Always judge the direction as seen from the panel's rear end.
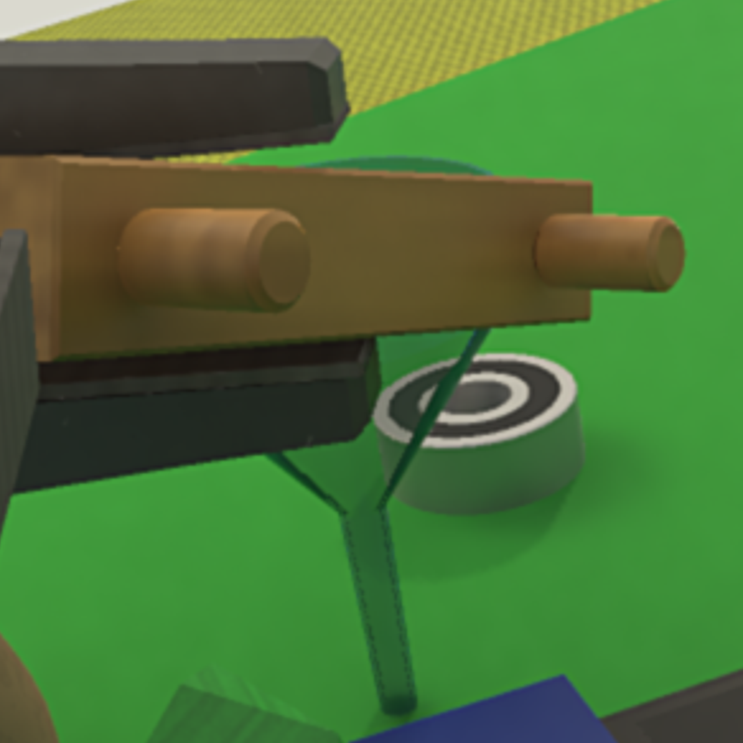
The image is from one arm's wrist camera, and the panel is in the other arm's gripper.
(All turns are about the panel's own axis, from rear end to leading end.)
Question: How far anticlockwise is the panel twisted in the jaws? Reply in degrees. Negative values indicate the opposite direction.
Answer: 15.8

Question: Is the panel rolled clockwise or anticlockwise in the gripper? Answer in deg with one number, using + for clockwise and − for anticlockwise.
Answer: -15.8
